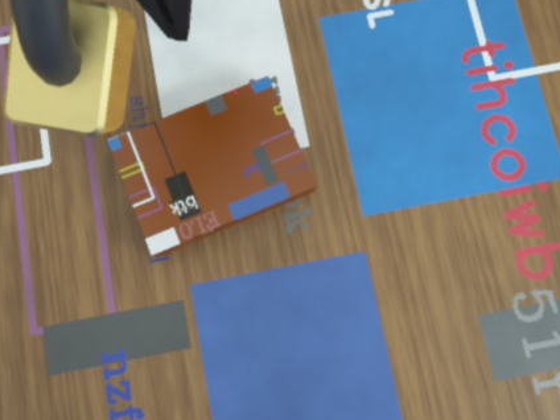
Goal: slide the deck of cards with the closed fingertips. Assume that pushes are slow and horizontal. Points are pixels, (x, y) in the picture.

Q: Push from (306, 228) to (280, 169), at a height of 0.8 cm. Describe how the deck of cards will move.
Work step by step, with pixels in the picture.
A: In the picture, it goes mostly up.
The center of mass is at (212, 166).
The push's line passes right of the center of mass.
Pushing up, right of the center of mass, turns it counterclockwise.
Answer: It slides, and turns counterclockwise by about 20° (seen from above).
